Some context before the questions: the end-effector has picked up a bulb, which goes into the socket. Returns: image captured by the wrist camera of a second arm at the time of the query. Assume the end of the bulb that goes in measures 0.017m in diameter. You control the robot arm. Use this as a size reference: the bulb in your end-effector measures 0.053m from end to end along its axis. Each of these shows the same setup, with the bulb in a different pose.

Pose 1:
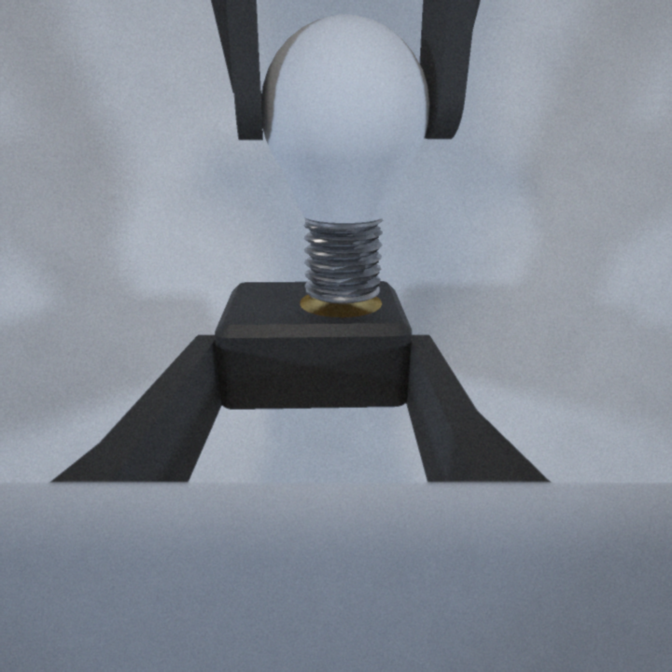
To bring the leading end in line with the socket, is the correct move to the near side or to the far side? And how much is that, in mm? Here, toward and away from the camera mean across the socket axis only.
Near side, 0.3 mm

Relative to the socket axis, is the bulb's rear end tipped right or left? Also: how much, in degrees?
0°

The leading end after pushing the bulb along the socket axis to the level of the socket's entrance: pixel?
(342, 301)

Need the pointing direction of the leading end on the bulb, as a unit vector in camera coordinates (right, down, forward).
[0.00, 0.92, 0.40]

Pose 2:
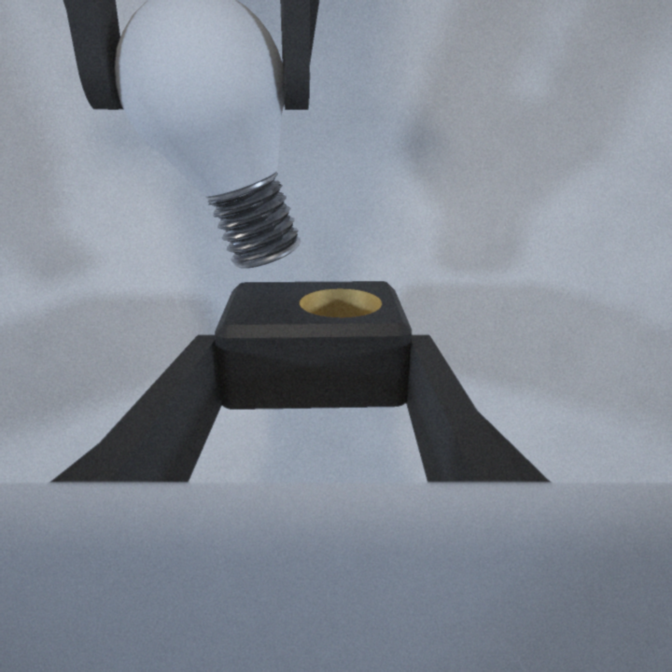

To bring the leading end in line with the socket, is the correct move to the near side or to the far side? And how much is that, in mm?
Near side, 8.8 mm

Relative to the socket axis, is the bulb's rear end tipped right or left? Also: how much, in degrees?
Left, 17°

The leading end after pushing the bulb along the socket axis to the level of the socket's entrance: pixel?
(269, 290)

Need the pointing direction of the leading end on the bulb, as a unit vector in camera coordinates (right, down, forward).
[0.29, 0.84, 0.45]

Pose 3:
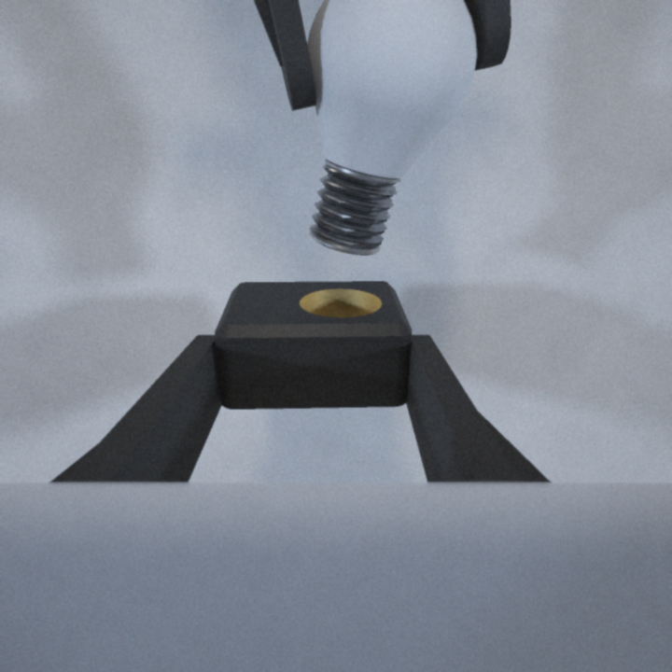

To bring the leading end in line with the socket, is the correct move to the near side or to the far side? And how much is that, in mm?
Near side, 5.8 mm

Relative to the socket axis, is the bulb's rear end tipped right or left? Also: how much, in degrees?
Right, 13°

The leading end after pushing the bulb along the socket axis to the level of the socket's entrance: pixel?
(343, 293)

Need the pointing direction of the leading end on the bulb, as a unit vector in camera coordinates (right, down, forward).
[-0.23, 0.87, 0.44]

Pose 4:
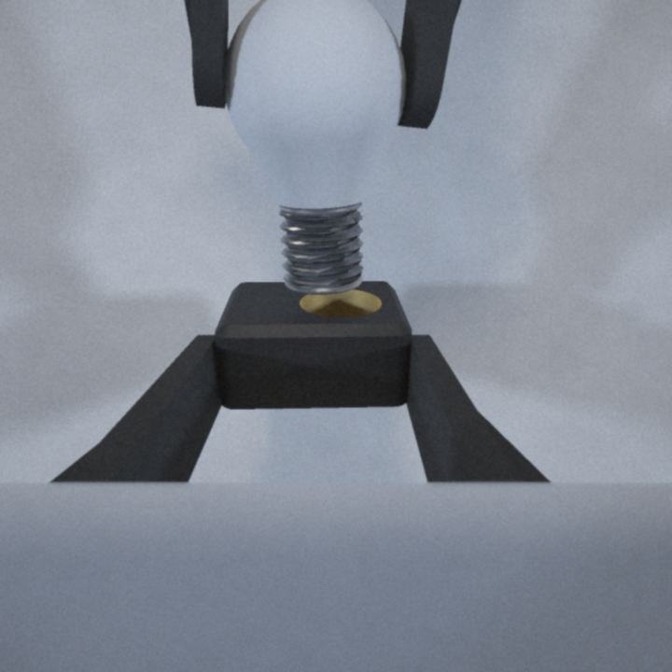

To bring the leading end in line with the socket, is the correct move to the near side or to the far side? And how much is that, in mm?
Far side, 5.3 mm

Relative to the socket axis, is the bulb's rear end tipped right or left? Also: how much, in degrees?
Left, 2°

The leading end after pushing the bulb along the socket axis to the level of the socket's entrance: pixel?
(323, 310)

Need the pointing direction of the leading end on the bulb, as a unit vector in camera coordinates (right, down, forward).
[0.03, 0.91, 0.41]

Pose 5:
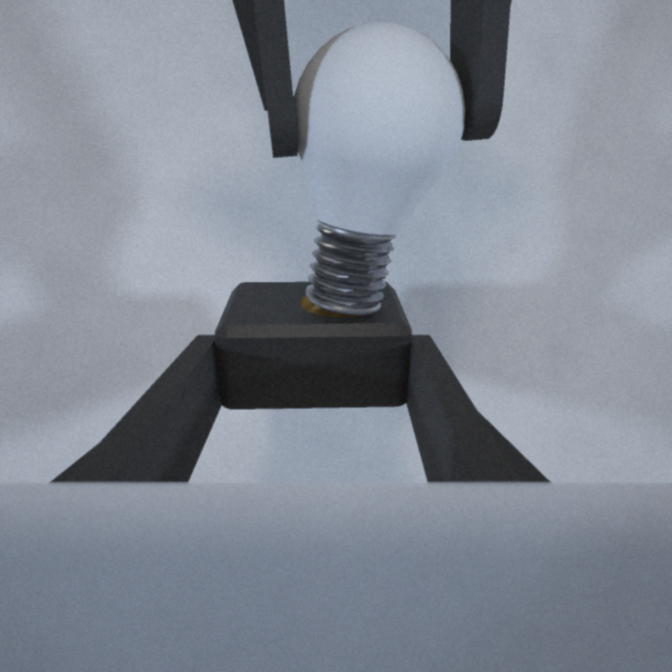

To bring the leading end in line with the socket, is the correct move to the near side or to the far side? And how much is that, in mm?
Far side, 3.7 mm

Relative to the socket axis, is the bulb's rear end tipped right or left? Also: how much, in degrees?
Right, 10°

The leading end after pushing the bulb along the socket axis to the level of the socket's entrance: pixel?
(342, 308)

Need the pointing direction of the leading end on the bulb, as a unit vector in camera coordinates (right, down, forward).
[-0.17, 0.91, 0.37]

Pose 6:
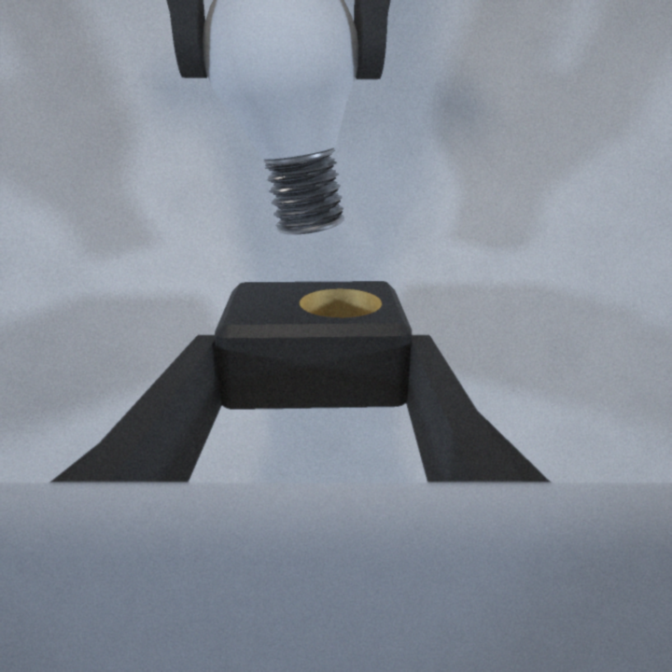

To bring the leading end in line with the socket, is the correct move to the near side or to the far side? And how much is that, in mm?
Near side, 15.8 mm

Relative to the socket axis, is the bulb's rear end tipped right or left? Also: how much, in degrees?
Left, 9°

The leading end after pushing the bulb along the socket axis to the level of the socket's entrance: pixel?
(312, 280)

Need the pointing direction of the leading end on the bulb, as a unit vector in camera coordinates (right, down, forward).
[0.15, 0.90, 0.42]
